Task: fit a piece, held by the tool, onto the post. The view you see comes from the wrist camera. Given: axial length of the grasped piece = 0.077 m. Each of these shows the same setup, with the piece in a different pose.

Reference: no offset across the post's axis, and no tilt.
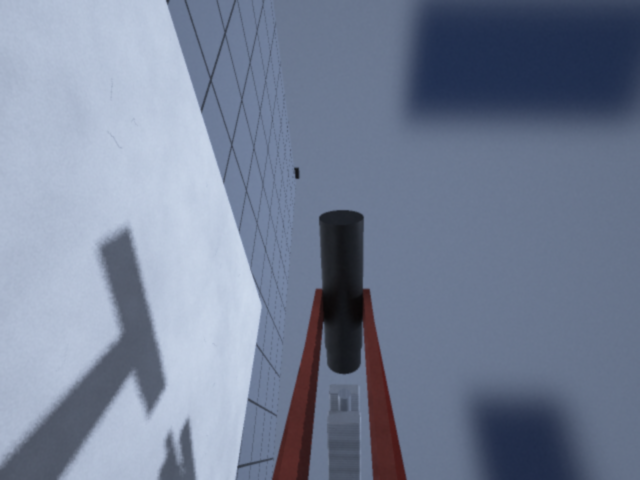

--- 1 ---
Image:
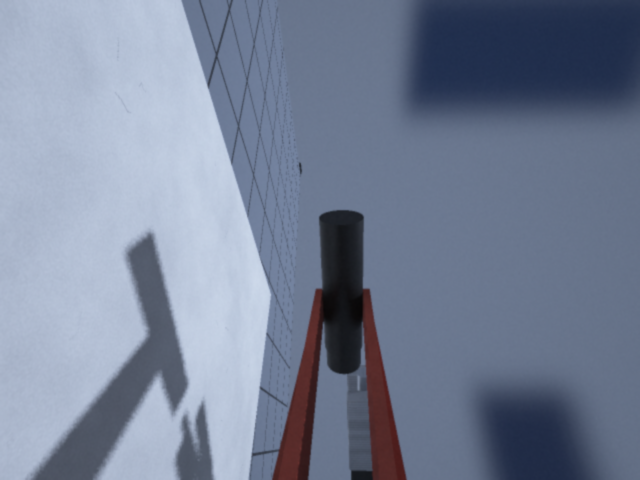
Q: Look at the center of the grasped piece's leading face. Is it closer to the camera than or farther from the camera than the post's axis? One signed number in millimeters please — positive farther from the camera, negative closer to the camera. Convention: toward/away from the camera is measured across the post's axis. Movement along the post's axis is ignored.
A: -0.7

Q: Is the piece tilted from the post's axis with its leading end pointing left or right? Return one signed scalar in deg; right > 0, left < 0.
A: -1

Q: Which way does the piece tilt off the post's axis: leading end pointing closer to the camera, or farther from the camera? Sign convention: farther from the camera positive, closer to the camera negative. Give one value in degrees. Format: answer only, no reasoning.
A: -1
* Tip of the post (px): (363, 372)
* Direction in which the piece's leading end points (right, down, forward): [0.03, 0.91, 0.41]

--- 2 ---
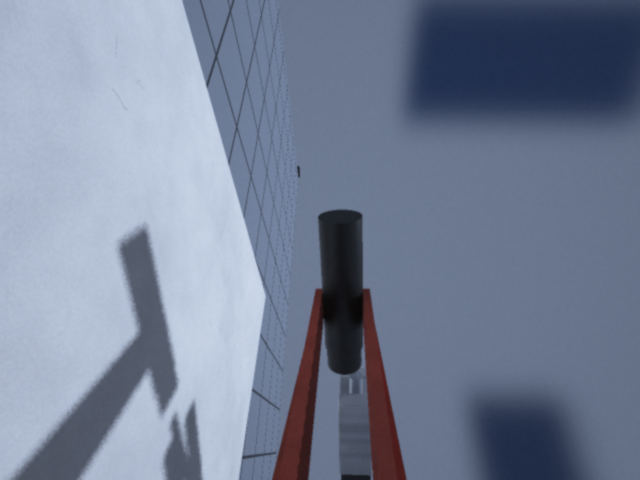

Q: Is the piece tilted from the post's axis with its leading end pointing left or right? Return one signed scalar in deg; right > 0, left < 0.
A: 1

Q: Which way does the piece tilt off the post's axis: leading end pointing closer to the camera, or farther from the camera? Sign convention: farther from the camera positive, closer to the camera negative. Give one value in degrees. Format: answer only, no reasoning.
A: -1
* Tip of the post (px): (355, 375)
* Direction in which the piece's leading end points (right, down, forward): [0.04, 0.92, 0.39]
